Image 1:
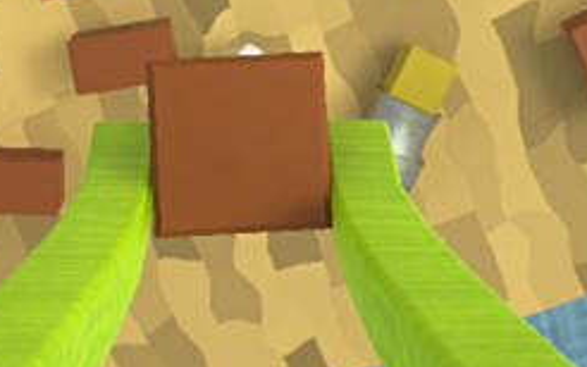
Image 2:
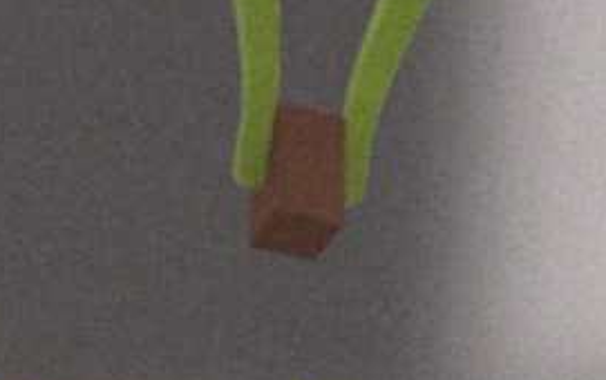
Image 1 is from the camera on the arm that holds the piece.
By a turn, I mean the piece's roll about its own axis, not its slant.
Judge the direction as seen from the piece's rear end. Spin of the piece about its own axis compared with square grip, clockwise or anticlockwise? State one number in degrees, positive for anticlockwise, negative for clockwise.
2.7

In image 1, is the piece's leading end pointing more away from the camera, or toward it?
Away
